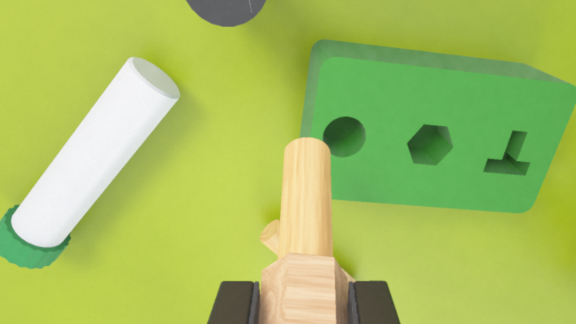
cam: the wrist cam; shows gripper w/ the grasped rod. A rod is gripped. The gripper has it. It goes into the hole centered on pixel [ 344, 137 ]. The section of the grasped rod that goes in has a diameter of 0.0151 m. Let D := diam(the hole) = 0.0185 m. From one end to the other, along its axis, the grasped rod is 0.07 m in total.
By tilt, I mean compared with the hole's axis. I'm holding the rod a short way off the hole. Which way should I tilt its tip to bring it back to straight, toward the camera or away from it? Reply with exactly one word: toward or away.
away
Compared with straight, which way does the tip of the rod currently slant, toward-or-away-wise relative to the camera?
Toward the camera
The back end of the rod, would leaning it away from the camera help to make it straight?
No
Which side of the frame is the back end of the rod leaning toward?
Left
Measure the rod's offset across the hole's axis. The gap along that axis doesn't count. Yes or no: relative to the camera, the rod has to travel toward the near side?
No
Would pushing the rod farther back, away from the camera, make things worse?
No
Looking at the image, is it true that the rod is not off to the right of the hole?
Yes
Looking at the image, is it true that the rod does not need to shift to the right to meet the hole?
No
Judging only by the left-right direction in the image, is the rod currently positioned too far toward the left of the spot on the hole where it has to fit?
Yes
